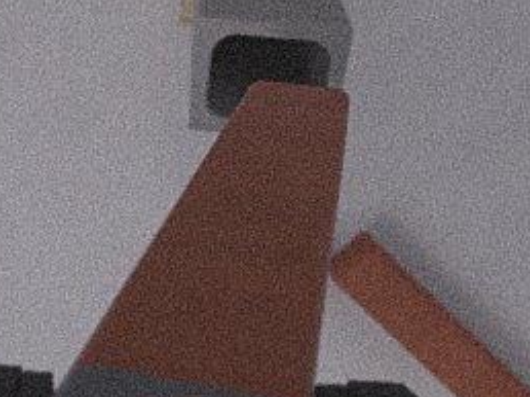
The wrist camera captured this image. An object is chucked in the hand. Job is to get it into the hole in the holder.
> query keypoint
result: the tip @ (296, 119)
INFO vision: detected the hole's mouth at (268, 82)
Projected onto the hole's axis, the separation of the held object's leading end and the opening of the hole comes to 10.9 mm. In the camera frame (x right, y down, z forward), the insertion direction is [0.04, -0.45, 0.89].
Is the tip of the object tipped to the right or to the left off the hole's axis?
Right
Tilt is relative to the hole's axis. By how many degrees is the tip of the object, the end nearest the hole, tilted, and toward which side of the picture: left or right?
8° to the right
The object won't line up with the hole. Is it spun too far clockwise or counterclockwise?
It's spun 4° too far counterclockwise.
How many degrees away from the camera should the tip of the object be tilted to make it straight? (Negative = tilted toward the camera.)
-16°
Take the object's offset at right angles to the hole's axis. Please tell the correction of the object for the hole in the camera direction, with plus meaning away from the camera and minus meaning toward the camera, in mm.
-1 mm
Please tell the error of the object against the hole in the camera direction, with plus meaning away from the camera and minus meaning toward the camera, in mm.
+1 mm
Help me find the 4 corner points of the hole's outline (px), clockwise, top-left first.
(214, 33), (335, 44), (319, 128), (204, 117)
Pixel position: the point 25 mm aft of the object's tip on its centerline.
(276, 177)
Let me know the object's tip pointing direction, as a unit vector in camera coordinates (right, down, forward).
[0.24, -0.22, 0.95]
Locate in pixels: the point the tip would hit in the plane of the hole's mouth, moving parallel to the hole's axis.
(290, 84)
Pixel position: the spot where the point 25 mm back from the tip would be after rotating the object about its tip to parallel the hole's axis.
(317, 225)
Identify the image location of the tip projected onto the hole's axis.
(273, 116)
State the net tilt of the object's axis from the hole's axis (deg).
18
